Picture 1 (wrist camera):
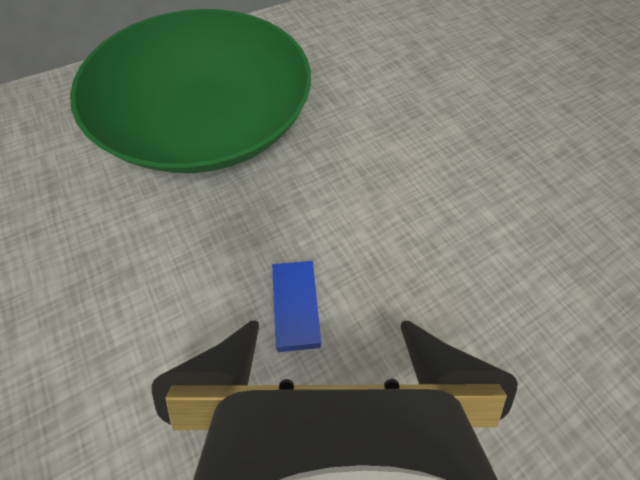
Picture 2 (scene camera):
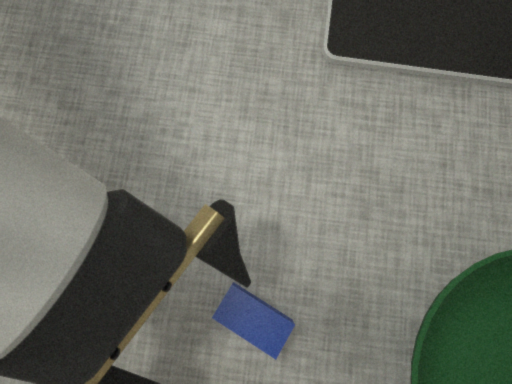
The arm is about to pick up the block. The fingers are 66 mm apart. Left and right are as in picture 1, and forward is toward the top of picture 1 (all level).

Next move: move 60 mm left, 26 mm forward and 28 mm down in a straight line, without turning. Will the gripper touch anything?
Yes
